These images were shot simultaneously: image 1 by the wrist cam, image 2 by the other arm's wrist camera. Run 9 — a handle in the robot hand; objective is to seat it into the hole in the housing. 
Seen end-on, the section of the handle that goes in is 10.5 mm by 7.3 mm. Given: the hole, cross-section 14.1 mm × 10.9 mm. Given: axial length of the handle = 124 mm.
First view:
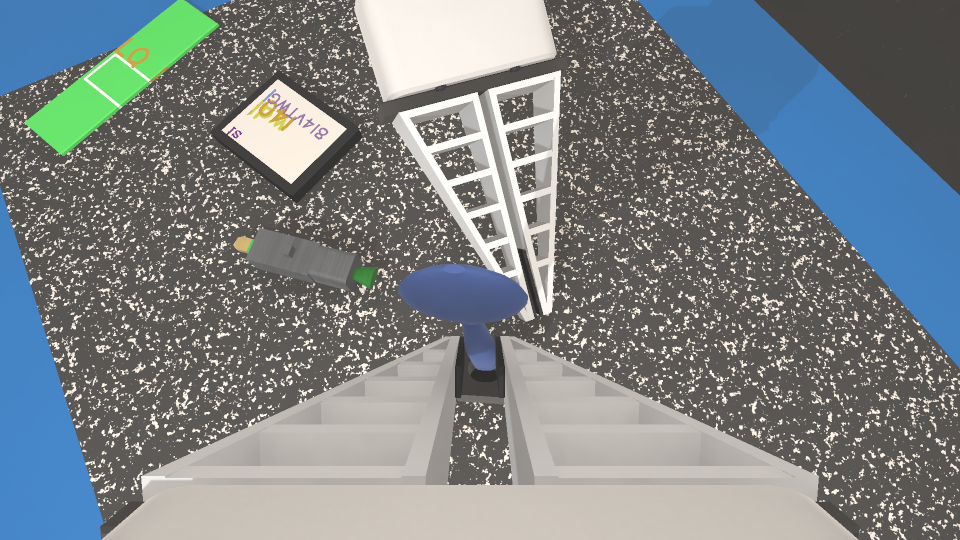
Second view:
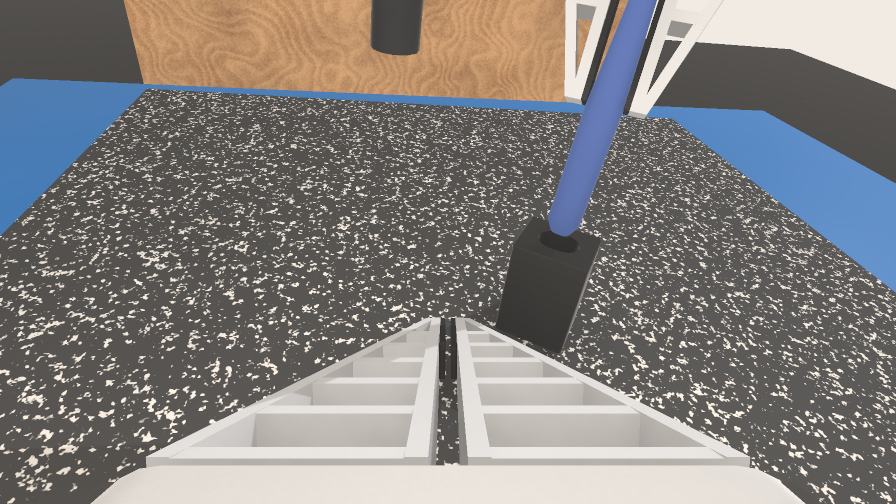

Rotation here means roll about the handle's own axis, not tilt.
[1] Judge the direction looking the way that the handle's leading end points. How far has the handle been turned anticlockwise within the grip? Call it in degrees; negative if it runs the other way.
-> -2
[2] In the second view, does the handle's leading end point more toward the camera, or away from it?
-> Away
